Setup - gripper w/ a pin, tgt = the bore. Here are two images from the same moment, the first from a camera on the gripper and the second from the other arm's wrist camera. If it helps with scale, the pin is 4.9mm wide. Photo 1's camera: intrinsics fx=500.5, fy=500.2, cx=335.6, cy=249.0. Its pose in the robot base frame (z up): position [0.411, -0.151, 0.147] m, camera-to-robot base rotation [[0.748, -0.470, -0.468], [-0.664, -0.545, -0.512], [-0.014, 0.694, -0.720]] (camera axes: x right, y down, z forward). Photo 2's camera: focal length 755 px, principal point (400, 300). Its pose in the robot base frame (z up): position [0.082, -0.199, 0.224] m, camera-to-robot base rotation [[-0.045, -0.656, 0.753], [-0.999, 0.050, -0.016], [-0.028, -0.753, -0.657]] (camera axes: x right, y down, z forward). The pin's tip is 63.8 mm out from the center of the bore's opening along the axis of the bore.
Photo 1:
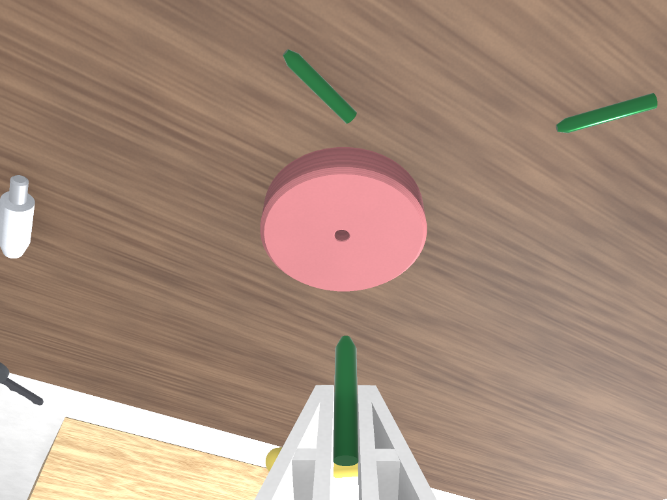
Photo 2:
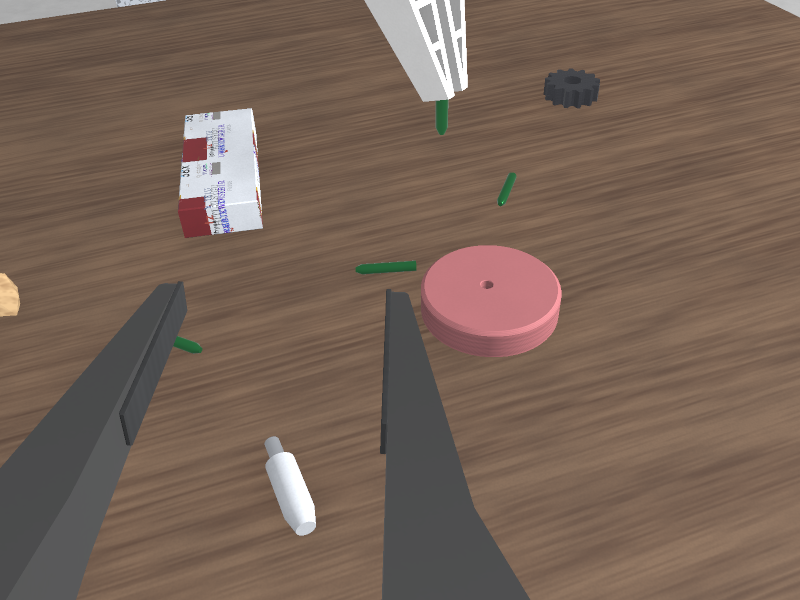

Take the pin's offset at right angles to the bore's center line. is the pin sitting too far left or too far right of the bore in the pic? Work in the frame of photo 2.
too far left

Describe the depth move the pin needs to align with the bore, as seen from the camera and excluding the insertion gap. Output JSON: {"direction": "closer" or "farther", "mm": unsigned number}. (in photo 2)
{"direction": "closer", "mm": 15.4}

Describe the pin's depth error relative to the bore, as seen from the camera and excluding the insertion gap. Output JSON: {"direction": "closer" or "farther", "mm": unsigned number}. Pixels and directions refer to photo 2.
{"direction": "farther", "mm": 15.4}
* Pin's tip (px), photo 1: (345, 338)
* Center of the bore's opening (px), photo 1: (341, 235)
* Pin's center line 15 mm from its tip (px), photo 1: (345, 397)
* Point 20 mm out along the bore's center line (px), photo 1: (341, 276)
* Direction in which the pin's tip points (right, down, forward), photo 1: [0.01, -0.69, 0.72]
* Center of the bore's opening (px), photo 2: (486, 284)
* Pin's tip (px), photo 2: (441, 133)
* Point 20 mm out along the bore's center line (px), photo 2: (489, 247)
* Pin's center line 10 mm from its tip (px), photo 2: (441, 110)
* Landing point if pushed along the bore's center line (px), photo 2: (440, 260)
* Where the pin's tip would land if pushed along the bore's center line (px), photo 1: (345, 176)
